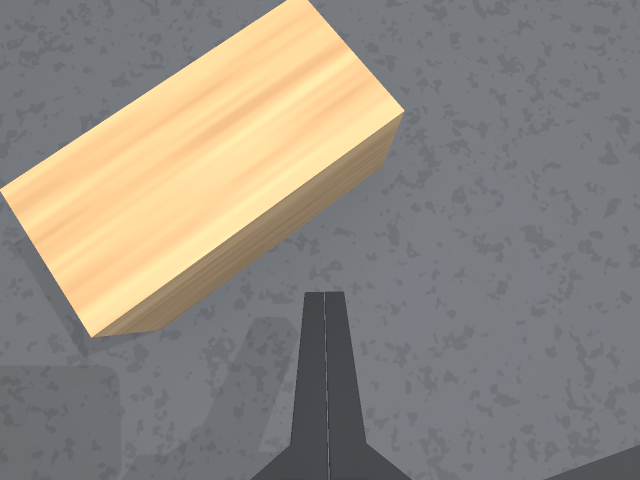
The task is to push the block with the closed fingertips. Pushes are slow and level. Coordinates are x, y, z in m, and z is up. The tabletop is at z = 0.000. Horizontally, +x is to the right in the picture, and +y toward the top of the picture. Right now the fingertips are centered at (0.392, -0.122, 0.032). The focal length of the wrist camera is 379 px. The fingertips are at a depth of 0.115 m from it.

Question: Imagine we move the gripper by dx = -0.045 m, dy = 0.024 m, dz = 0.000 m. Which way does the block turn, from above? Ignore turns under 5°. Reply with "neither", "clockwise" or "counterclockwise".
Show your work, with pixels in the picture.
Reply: The push goes from (324, 305) to (181, 227).
In the picture, it goes mostly left.
The center of mass is at (224, 176). Projected to the push's height, it's at (216, 165).
The push's line passes below the center of mass.
Pushing left, below the center of mass, turns it clockwise.
Answer: clockwise
